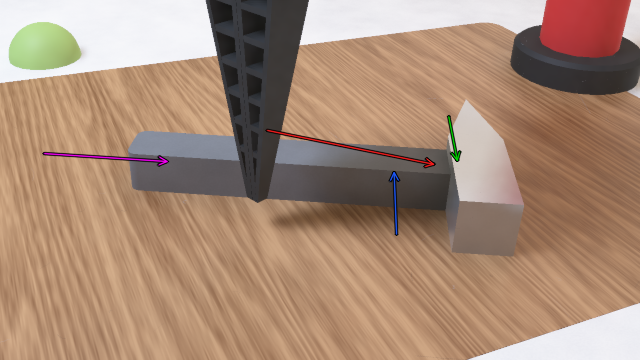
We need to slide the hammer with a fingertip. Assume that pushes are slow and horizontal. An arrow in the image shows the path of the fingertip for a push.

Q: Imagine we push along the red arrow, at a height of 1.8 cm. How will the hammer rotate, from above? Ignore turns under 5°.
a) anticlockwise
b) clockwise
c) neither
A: a

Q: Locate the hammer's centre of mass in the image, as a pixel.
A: (458, 178)
